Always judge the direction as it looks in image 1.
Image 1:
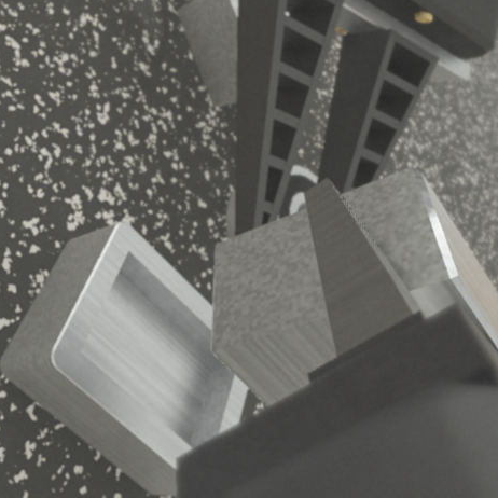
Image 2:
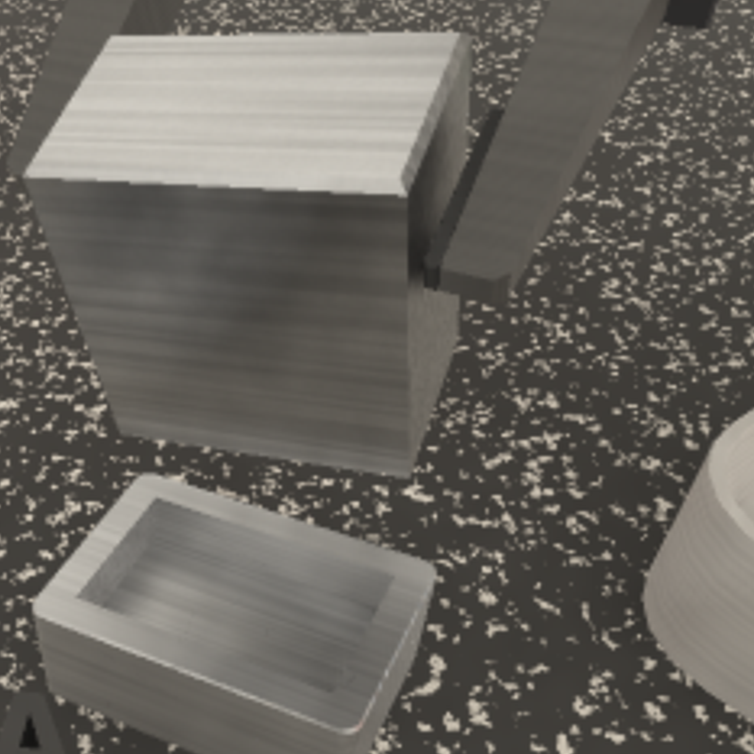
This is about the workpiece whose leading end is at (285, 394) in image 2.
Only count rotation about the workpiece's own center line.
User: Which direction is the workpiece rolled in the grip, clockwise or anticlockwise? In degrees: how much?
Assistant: anticlockwise, 5.4°
